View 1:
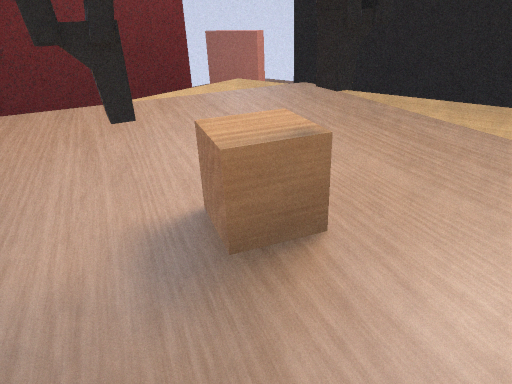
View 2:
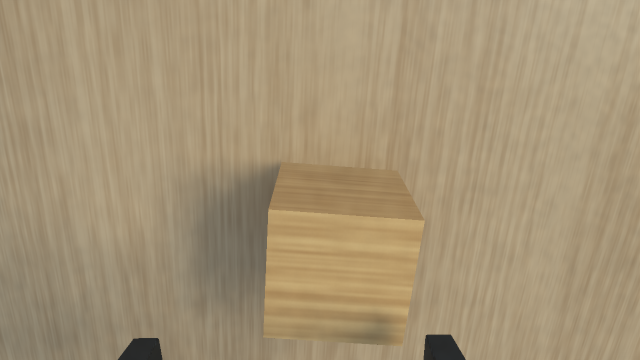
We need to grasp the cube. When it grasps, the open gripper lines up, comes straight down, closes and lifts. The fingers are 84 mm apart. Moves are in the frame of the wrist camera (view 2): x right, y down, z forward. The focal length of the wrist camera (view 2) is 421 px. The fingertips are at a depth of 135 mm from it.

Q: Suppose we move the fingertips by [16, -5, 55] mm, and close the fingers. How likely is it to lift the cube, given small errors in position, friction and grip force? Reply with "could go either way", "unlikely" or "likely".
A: could go either way

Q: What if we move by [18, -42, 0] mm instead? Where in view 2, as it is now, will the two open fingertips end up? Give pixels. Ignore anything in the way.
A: [219, 229] and [481, 225]
